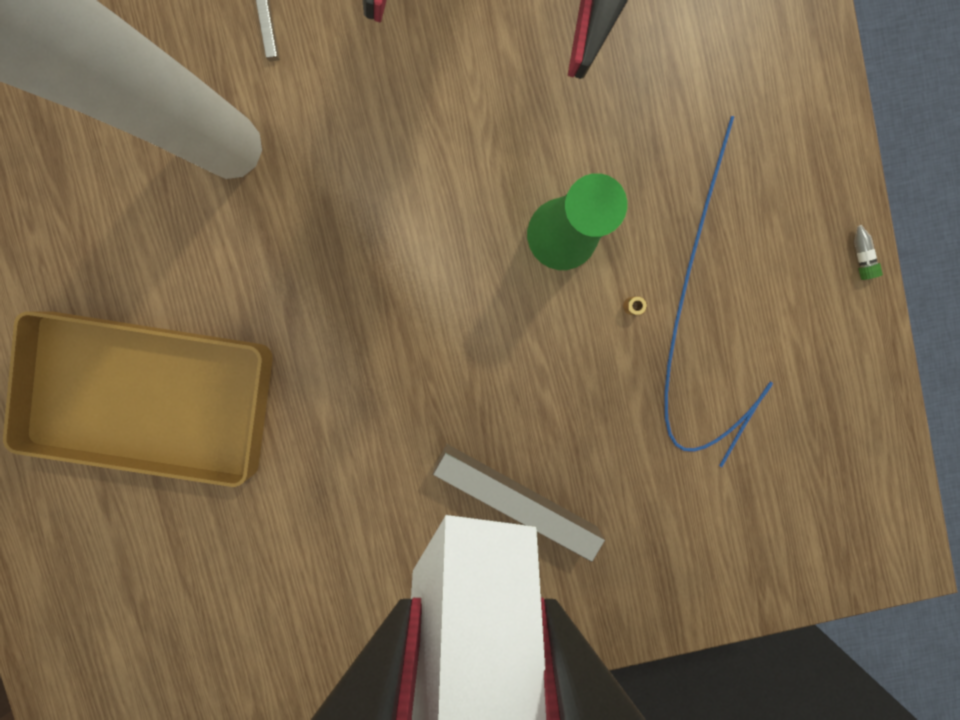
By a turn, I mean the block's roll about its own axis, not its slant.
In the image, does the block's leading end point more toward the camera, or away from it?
Away
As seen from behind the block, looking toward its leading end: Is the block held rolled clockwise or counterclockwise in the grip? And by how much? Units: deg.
Clockwise, 17 deg
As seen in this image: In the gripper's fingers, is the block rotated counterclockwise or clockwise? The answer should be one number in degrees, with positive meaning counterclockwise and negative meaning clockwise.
-17
